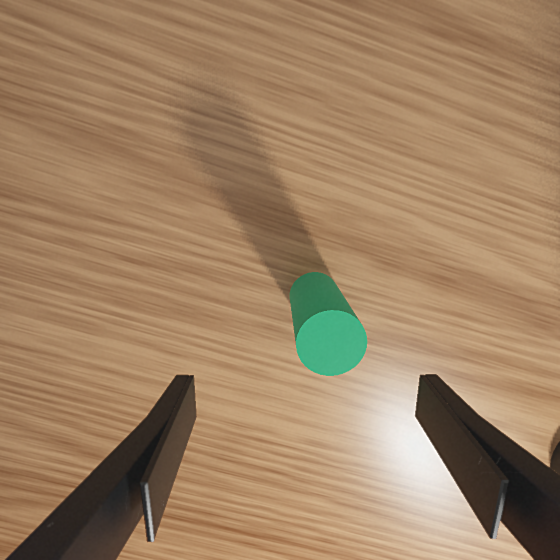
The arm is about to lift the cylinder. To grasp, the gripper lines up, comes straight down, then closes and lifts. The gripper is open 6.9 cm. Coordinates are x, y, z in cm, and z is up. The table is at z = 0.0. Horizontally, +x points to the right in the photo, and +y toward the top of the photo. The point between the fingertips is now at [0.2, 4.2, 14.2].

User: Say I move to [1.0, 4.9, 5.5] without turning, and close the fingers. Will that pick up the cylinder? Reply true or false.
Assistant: false

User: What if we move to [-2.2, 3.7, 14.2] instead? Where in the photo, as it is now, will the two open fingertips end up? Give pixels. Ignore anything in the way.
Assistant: [118, 410] and [338, 410]

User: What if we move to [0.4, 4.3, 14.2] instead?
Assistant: [202, 394] and [423, 394]
